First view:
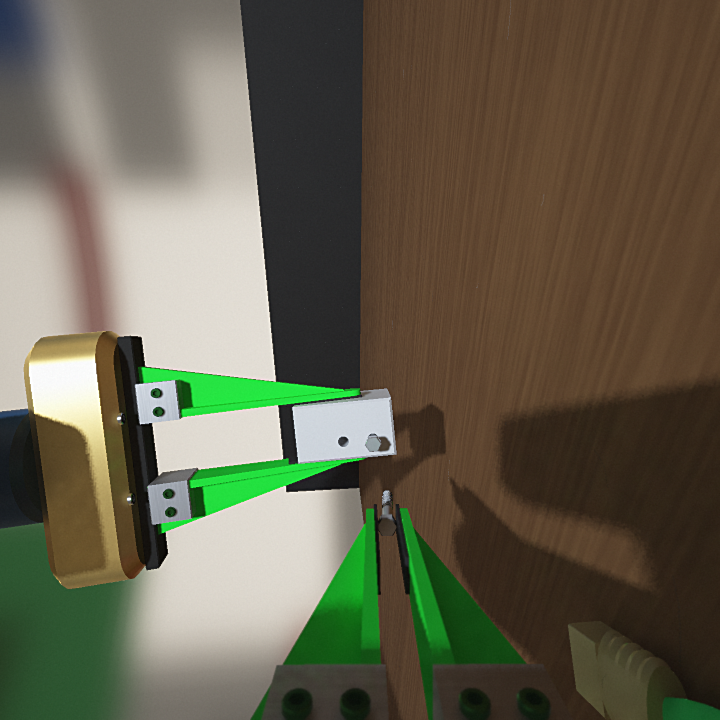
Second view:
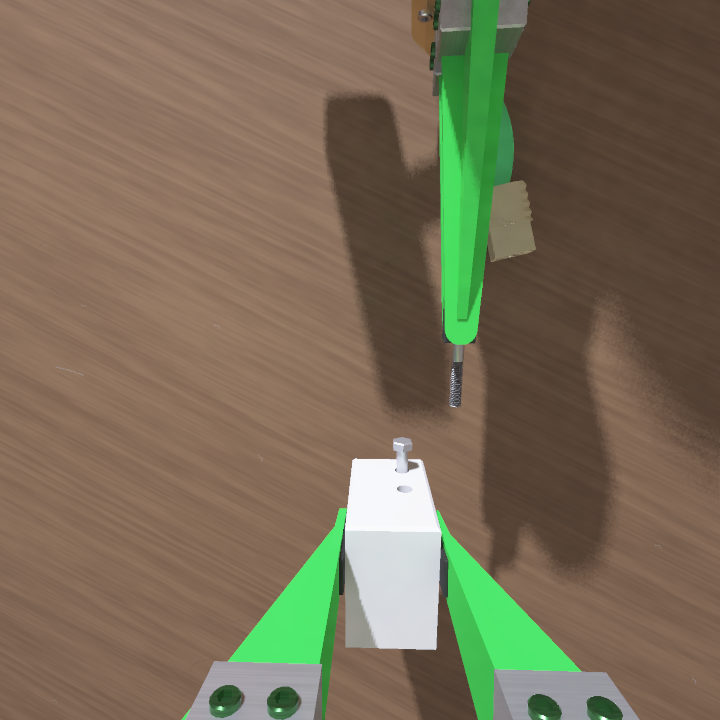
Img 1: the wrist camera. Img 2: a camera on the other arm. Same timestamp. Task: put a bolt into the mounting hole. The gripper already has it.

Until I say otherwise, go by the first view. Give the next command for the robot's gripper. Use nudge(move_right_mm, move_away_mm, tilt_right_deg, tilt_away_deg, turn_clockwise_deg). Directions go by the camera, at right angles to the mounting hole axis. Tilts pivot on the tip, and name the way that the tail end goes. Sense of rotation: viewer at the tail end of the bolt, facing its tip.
nudge(-18.9, -15.6, 3, 0, 0)
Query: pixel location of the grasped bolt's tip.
[387, 495]
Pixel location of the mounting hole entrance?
[343, 441]
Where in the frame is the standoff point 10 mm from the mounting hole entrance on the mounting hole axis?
[342, 447]
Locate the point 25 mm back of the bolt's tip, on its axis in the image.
[387, 521]
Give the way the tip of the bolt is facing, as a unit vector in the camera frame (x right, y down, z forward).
[0.07, -0.05, 1.00]
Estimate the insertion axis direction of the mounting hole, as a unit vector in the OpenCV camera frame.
[0.02, -0.04, 1.00]
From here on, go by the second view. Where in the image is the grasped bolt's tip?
[455, 405]
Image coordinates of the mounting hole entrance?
[404, 489]
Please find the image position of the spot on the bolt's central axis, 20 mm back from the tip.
[458, 348]
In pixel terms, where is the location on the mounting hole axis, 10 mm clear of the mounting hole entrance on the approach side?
[405, 459]
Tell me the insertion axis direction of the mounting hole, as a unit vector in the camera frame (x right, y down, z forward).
[0.00, 0.98, 0.20]
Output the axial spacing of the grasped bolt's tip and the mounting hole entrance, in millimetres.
22.2 mm
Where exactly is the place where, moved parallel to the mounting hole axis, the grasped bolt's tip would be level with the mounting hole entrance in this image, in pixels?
[452, 466]
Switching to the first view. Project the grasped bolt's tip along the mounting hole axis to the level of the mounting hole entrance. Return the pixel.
[385, 477]
